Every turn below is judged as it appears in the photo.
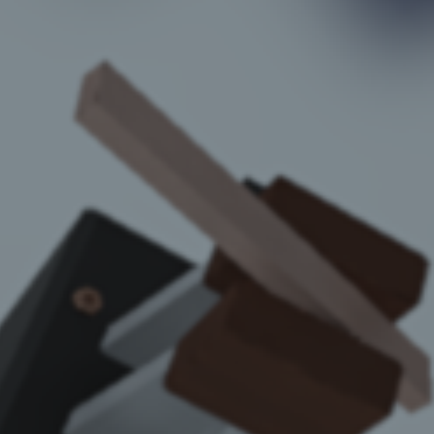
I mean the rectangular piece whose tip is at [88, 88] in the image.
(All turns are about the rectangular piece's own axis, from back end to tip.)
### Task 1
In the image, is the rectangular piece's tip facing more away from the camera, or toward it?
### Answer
toward
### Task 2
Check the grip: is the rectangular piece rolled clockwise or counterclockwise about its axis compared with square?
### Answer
counterclockwise
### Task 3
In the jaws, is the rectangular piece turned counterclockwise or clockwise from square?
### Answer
counterclockwise
